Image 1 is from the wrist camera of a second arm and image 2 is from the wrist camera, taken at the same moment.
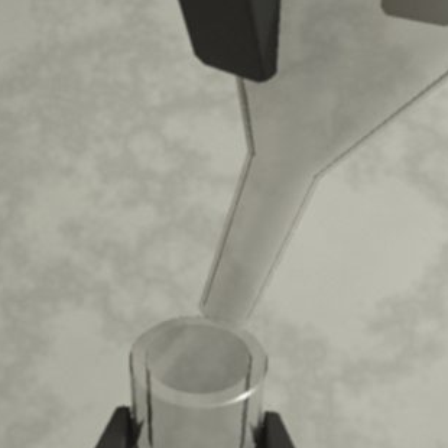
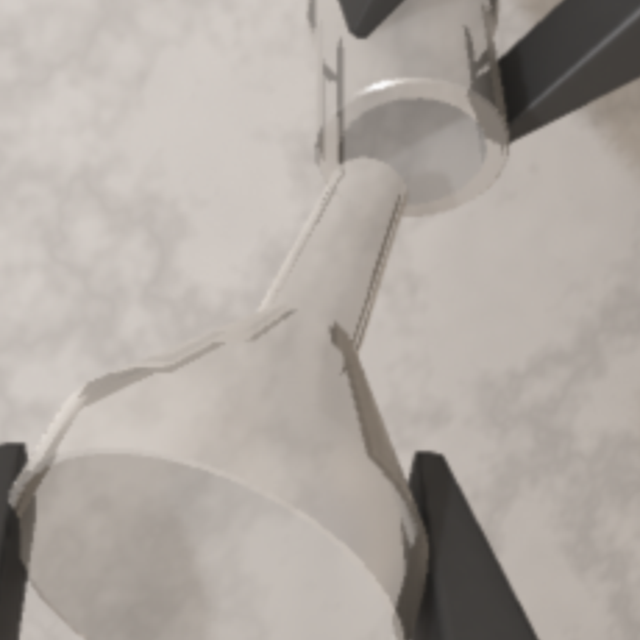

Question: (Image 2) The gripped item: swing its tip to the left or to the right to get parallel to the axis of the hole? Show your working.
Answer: Tip at (369, 189)
50 mm back along its center line: (247, 474)
If it were straight, that would be at (381, 528)
The difference has a component of 128.2 px to the left
At about 9.55 px/mm, that's 128.2 / 9.55 = 13.4 mm
Its rear end leans asin(13.4 / 50) = 16° that way, so its tip points to the right
So: left
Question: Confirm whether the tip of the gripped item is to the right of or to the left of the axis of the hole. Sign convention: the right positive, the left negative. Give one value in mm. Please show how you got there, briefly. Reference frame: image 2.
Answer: Tip at (369, 189), hole at (411, 153)
Gap along the axis ≈ 7.6 mm
Pushed straight in, it lands at (367, 150)
Its miss has a component of 43.4 px to the left
Scale that way ≈ 7.3 px/mm
Offset = 43.4 / 7.3 = 5.9 mm
So: -5.9
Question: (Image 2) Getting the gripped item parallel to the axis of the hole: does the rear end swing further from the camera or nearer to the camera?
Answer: further
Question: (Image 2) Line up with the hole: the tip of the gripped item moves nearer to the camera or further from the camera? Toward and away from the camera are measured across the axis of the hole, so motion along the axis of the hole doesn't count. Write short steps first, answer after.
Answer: Image 2: tip at (369, 189), hole at (411, 153)
Image 1: tip at (224, 313), hole at (198, 356)
Let g be the gap along the axis, d the offset away from image 2's camera, and s the offset to the right in image 2
s ≈ -5.9 mm
In image 2 it looks 4.4 mm out along the axis: 0.69 g + 0.72 d + 0.02 s = 4.4
In image 1 it looks 4.7 mm across the axis (right is positive): -0.75 d - 0.66 s = 4.7
Solving: g = 7.7 mm, d = -1.1 mm
So: further
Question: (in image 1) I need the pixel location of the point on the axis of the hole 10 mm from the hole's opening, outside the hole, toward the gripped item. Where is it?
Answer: (199, 314)
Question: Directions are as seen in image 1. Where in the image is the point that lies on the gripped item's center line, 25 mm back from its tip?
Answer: (272, 194)
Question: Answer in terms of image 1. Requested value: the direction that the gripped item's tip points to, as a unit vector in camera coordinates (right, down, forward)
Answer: [-0.29, 0.84, 0.47]
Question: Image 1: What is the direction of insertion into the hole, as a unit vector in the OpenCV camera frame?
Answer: [0.01, 0.82, 0.57]
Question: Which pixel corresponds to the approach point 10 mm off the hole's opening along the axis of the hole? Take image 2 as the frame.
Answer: (415, 205)
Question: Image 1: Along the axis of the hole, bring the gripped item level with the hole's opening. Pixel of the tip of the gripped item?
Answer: (223, 344)
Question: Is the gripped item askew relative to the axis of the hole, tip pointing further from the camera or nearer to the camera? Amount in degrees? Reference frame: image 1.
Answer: 7° nearer
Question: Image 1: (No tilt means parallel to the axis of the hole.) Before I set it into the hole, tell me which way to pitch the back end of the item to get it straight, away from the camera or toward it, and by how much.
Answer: Toward the camera by 7°
